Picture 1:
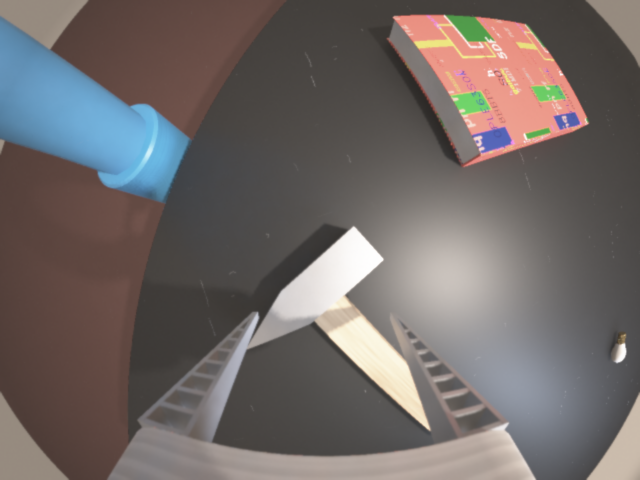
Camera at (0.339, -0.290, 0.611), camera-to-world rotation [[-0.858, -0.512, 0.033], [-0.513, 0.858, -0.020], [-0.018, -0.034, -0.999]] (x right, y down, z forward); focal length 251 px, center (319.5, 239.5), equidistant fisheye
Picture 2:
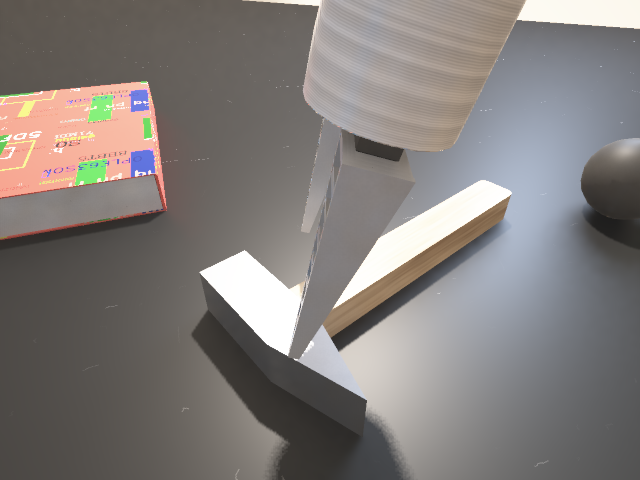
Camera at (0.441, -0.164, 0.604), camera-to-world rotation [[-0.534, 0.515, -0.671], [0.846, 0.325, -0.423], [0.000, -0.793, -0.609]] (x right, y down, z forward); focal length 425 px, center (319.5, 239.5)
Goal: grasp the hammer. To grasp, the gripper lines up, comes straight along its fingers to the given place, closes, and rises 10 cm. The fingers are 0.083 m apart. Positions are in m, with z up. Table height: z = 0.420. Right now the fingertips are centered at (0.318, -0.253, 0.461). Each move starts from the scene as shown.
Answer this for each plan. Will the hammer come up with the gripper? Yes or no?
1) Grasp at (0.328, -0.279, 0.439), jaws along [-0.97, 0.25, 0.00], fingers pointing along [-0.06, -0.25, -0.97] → Yes
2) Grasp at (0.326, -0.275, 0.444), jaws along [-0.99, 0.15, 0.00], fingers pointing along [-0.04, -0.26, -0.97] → Yes
